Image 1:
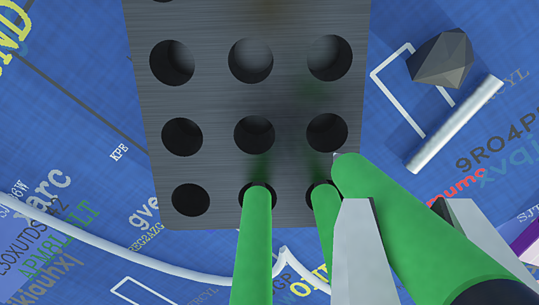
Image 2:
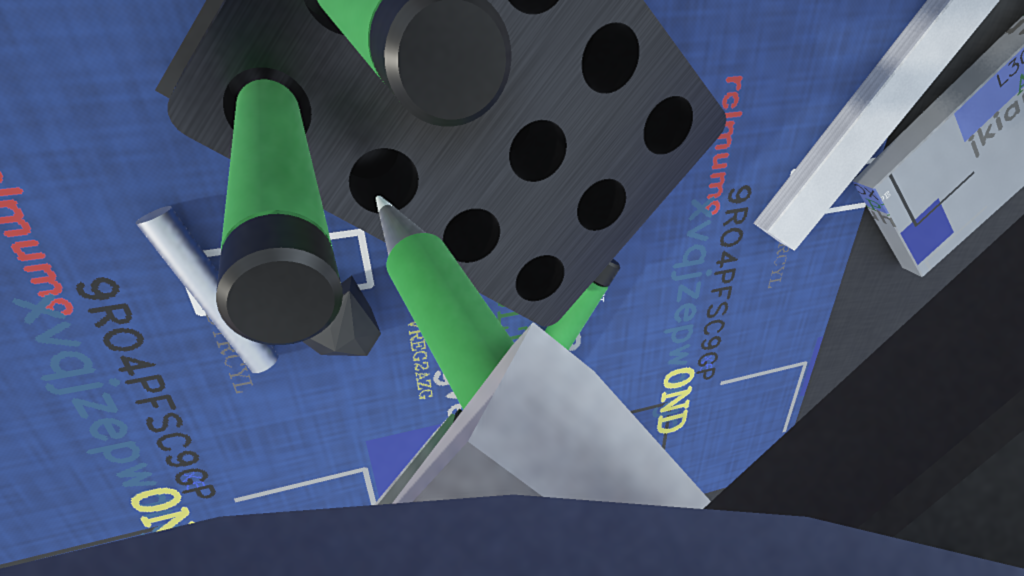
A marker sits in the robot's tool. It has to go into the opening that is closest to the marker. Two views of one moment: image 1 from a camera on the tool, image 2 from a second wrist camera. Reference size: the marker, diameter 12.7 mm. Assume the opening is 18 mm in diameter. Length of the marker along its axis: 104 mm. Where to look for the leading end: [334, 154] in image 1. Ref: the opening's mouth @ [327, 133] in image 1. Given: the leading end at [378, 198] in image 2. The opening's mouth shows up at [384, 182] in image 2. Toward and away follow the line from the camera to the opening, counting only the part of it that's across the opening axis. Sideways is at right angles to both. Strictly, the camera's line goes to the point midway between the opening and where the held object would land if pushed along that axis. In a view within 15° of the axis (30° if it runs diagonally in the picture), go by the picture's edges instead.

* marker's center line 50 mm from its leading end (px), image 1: [375, 198]
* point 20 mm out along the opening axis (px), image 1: [335, 151]
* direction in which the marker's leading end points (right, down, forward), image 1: [-0.02, -0.22, 0.98]
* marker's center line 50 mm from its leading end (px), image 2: [468, 341]
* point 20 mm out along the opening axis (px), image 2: [401, 214]
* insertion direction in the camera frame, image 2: [-0.38, -0.53, 0.76]
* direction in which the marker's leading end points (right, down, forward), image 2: [-0.47, -0.61, 0.64]
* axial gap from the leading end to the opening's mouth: 13.6 mm
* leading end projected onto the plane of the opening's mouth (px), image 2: [369, 177]
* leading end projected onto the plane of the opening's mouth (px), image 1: [329, 142]
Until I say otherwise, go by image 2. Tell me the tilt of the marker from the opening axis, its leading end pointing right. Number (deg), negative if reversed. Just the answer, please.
-4.1
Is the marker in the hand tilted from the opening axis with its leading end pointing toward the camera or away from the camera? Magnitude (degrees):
toward, 9.3°
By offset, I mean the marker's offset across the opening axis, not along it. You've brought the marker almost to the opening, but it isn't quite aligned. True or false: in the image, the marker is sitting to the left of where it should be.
True
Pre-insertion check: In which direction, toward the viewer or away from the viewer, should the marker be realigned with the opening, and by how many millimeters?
Away from the viewer, 2.9 mm
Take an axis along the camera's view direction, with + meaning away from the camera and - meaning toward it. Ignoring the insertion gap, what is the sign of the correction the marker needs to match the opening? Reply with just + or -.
+
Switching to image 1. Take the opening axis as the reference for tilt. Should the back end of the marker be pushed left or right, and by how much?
Left, 5.4°
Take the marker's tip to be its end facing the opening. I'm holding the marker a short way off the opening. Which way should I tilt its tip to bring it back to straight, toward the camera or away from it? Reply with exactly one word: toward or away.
toward
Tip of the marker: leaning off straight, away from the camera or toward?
Away
